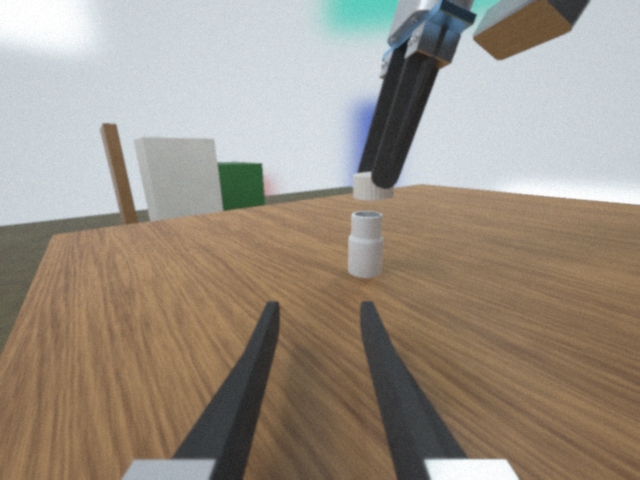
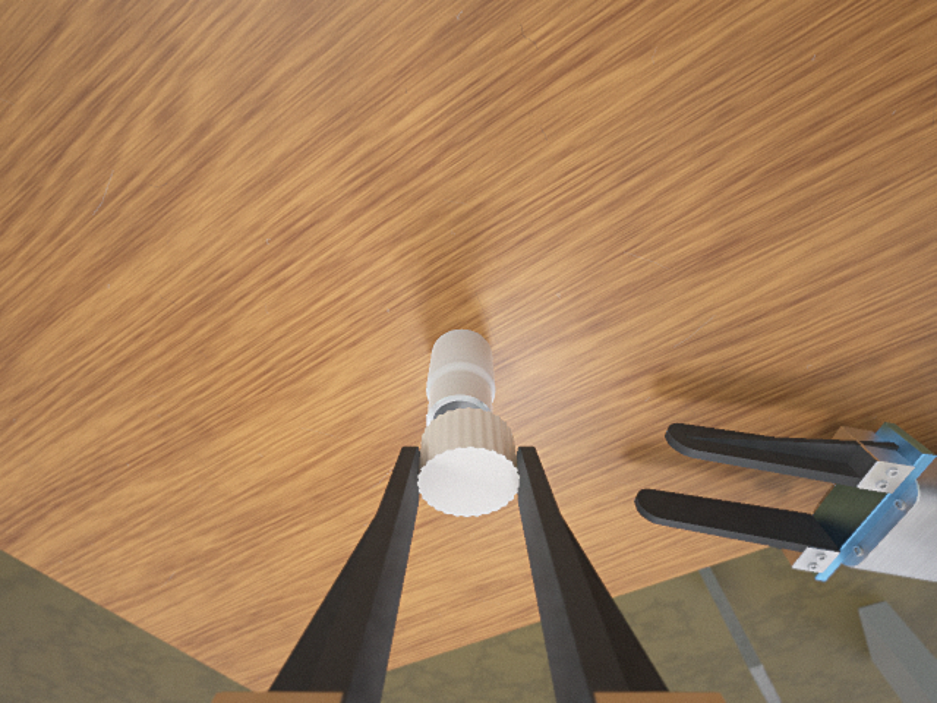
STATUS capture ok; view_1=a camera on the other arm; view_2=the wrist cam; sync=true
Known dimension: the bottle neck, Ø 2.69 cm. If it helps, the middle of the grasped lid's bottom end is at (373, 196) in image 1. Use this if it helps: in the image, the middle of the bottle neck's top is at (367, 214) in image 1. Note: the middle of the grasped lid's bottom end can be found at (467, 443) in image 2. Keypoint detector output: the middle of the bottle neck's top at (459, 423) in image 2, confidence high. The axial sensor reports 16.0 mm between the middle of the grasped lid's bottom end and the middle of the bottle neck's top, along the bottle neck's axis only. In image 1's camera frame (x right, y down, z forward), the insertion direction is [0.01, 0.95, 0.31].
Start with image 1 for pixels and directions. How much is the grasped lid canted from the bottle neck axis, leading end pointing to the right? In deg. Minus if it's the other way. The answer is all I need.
3

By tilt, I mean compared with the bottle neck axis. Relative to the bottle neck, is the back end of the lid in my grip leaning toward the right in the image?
No

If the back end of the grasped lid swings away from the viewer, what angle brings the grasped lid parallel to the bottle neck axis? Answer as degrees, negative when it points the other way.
2

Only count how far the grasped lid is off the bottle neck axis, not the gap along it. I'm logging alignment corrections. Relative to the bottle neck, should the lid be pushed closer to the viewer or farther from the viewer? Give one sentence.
It should be pushed farther from the viewer.

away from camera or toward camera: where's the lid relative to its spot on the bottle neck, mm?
toward camera, 1.8 mm
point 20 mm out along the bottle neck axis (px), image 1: (368, 191)
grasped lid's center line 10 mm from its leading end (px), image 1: (373, 184)
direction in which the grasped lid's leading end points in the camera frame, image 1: [0.06, 0.94, 0.34]
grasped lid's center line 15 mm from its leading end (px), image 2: (468, 475)
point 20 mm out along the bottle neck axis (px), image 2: (459, 458)
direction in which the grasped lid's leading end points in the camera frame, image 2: [-0.02, -0.54, 0.84]
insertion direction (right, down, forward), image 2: [0.00, -0.49, 0.87]
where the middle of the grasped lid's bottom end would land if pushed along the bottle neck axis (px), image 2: (467, 415)
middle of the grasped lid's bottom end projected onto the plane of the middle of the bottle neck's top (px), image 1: (372, 214)
